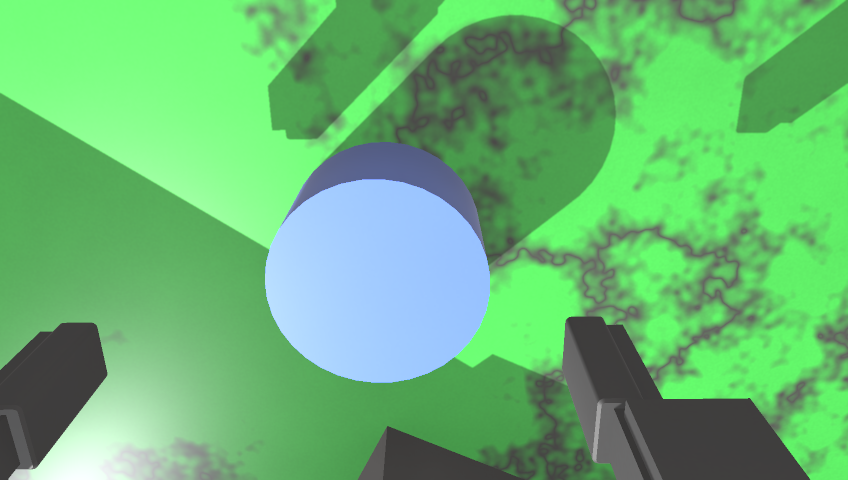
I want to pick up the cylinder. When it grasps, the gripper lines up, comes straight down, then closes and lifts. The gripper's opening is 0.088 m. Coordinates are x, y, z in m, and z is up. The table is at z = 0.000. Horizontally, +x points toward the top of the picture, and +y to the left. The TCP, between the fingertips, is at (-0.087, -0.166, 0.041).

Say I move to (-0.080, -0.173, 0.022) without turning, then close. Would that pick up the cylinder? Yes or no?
Yes

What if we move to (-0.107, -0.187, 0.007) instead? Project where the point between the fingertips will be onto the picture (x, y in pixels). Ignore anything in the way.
(439, 347)

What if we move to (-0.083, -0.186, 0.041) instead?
(436, 328)
